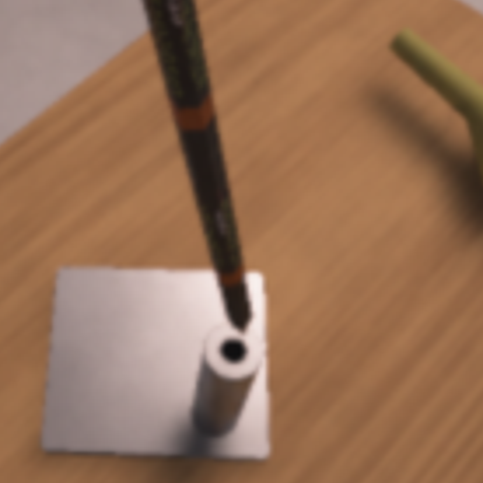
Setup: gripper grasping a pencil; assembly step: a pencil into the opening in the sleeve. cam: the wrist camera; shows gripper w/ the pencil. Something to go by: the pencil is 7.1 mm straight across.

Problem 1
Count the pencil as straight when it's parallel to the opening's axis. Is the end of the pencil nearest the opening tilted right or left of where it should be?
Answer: right
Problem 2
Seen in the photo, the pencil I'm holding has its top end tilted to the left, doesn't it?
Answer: Yes
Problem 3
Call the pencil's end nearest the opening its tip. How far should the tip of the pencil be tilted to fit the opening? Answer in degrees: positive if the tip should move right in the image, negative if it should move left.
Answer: -11°
